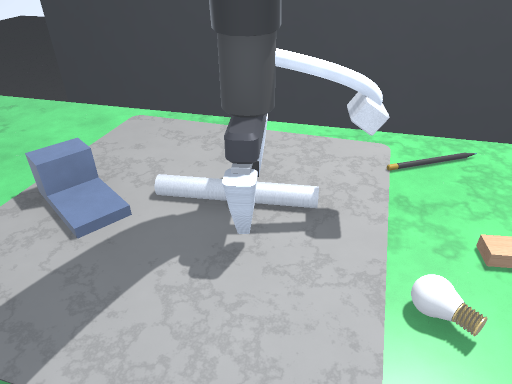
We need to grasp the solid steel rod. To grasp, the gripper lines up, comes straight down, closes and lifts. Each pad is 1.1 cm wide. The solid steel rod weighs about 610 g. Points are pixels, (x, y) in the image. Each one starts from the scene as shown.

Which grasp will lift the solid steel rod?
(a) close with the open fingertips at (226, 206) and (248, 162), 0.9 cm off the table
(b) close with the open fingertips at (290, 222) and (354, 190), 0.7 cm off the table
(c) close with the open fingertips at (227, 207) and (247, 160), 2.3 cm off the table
(a)

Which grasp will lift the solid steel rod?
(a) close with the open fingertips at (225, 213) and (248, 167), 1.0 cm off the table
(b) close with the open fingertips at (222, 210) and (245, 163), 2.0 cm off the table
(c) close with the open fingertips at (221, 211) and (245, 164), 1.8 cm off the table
(a)

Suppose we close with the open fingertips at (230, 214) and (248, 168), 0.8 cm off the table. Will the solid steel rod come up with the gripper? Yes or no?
Yes
